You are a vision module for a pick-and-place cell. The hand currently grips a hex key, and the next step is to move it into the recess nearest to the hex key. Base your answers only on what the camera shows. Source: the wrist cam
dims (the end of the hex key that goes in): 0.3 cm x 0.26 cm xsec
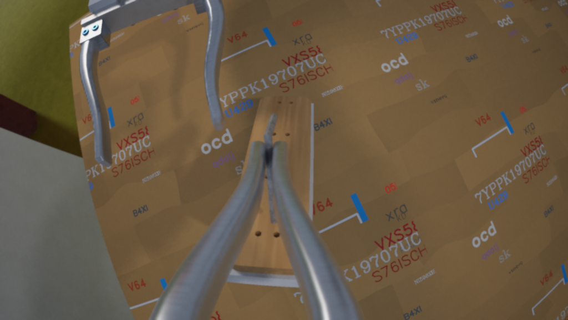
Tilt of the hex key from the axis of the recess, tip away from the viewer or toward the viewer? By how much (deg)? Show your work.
If it were straight, the hex key would be seen about 34° from end-on
It's seen about 44° from end-on
Its tail end leans 44 - 34 = 10° away from the viewer, so its tip points toward the viewer
Answer: Toward, 10°

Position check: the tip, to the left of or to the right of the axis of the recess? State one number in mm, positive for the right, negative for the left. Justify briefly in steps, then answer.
Tip at (273, 221), recess at (276, 234)
Gap along the axis ≈ 9.2 mm
Pushed straight in, it lands at (274, 232)
Its miss has a component of 1.4 px to the left
Scale that way ≈ 2.14 px/mm
Offset = 1.4 / 2.14 = 0.7 mm
Answer: -0.7

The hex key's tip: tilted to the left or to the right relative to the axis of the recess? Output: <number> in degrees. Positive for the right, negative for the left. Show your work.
Tip at (273, 221)
30 mm back along its center line: (270, 167)
If it were straight, that would be at (269, 176)
The difference has a component of 1.7 px to the right
At about 2.67 px/mm, that's 1.7 / 2.67 = 0.6 mm
Its tail end leans asin(0.6 / 30) = 1° that way, so its tip points to the left
Answer: -1

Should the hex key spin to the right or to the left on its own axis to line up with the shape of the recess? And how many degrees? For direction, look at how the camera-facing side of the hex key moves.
Can't tell exactly from this view: somewhere between 25° left and 18° right. A closer look or another angle would help.
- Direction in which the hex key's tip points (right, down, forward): [0.03, 0.82, 0.57]
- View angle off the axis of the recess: 31°
